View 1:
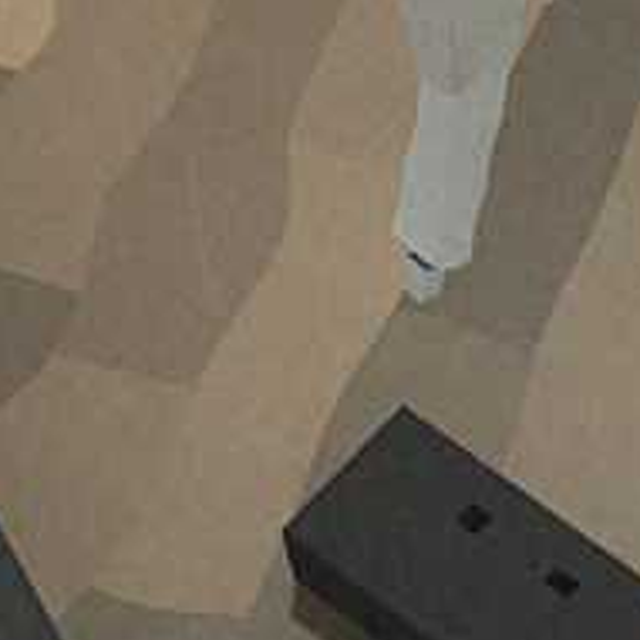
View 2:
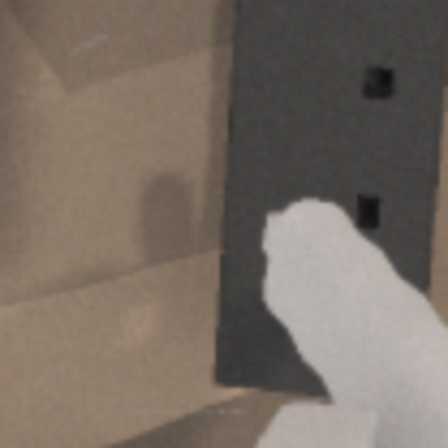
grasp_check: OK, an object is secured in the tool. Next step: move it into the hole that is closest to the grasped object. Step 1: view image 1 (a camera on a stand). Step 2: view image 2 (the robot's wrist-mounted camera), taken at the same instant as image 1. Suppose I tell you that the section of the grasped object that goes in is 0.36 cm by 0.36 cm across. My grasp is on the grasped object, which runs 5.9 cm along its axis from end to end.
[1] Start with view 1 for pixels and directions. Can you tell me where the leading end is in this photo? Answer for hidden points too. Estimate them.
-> (421, 290)
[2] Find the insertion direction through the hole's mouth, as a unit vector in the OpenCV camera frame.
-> [0.00, 0.47, 0.88]
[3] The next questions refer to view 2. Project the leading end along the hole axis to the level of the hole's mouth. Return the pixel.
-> (353, 86)
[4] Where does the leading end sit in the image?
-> (284, 232)
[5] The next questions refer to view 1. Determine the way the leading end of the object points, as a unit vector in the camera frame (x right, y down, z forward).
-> [-0.22, 0.69, 0.69]
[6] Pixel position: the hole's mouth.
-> (473, 518)
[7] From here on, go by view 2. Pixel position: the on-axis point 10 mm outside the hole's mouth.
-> (371, 99)
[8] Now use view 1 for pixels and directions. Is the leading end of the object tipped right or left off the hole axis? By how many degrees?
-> left, 16°
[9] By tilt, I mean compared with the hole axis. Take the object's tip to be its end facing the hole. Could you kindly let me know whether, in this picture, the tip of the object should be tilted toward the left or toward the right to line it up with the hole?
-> The tip should be tilted toward the right.
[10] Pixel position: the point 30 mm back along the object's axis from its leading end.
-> (459, 108)
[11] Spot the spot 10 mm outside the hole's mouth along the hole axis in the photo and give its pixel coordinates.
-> (468, 486)
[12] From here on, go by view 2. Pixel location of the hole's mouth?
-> (377, 83)
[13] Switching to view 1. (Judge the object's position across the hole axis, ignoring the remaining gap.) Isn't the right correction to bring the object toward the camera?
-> No
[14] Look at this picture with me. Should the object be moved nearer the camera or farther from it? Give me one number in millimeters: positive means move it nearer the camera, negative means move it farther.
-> -2.4 mm
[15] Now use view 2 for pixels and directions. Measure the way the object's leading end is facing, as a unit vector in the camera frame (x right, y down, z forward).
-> [-0.28, -0.24, 0.93]
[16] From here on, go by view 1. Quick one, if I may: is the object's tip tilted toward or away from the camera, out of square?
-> Toward
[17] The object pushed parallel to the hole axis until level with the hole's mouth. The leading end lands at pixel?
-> (463, 535)
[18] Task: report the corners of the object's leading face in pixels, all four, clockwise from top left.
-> (401, 287), (422, 277), (441, 293), (420, 304)
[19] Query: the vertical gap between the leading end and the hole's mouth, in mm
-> 67.4 mm
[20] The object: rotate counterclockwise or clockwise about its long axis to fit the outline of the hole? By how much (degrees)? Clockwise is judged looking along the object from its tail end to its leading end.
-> Can't tell exactly from this view: somewhere between 9° clockwise and 27° counterclockwise. A closer look or another angle would help.
